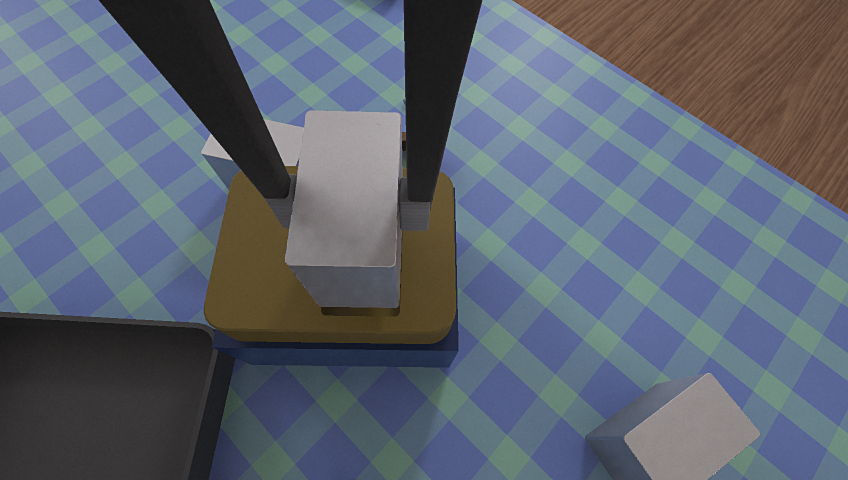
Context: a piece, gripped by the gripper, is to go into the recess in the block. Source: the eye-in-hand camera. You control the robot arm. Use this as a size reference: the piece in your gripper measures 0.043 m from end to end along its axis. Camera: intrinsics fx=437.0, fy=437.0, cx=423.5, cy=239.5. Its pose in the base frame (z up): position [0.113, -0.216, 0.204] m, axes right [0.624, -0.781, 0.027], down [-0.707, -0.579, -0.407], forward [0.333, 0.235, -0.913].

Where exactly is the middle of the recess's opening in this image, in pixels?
(364, 253)

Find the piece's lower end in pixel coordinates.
(362, 241)

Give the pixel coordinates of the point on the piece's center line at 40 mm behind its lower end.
(348, 187)

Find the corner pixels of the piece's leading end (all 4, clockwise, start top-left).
(330, 182), (403, 184), (399, 308), (316, 306)

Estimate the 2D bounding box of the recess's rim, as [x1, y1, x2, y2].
[320, 197, 403, 316]

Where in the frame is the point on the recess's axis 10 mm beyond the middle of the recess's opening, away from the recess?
(361, 243)

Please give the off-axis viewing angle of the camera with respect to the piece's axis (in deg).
24°

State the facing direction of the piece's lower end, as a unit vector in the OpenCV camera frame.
[-0.03, 0.39, 0.92]

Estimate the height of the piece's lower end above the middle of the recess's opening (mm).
14.2 mm

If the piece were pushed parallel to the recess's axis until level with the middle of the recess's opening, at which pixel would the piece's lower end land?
(366, 255)

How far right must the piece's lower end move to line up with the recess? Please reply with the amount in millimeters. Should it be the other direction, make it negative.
-0.5

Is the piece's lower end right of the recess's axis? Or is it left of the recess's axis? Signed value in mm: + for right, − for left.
0.5

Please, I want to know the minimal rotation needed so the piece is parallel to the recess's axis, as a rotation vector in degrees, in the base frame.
[-1, 1, 0]

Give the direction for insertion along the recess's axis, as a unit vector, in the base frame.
[0.00, 0.00, -1.00]

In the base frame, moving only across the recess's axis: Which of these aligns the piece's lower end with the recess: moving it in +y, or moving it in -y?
+y

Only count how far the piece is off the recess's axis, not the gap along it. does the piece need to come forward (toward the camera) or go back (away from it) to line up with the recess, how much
back, 1.2 mm

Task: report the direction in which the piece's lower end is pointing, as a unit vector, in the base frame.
[0.01, 0.01, -1.00]
